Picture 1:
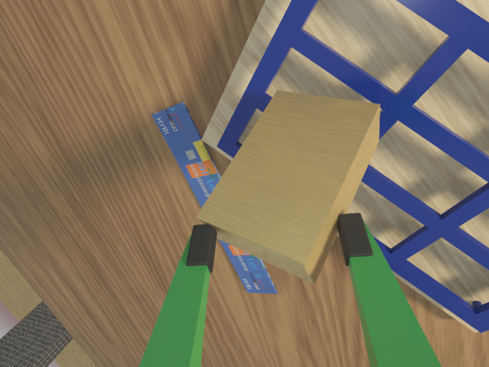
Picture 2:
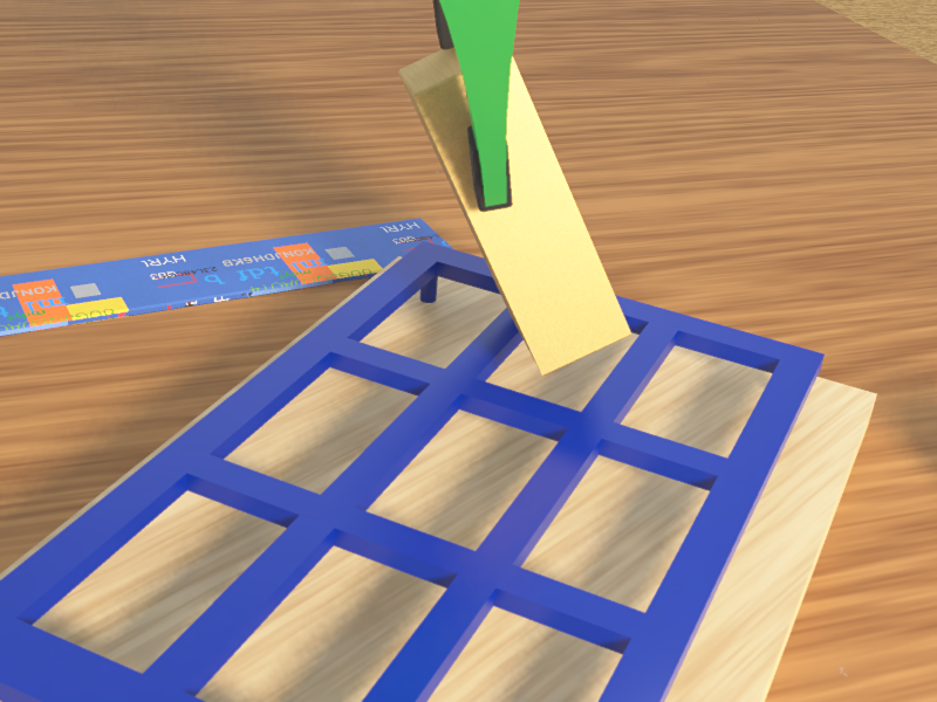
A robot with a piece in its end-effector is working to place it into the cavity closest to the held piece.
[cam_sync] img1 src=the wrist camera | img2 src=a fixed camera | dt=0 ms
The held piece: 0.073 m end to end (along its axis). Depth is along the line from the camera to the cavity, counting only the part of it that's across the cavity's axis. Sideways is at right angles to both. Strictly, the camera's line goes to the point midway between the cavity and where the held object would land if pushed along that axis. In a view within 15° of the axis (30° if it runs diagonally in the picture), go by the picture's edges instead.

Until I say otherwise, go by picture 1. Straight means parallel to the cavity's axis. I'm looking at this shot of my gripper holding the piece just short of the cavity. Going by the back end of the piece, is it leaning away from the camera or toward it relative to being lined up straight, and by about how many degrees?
Away from the camera, 30°

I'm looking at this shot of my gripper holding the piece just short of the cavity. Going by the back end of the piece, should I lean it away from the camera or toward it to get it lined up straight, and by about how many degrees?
Toward the camera, 30°

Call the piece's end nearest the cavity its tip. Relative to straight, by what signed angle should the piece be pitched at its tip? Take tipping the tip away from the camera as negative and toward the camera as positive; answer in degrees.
-30°

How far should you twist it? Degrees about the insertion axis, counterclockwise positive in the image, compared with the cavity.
-34

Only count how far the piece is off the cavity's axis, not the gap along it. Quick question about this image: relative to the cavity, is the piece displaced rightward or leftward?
It's displaced rightward.

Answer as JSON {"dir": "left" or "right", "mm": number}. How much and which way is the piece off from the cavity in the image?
{"dir": "right", "mm": 6}
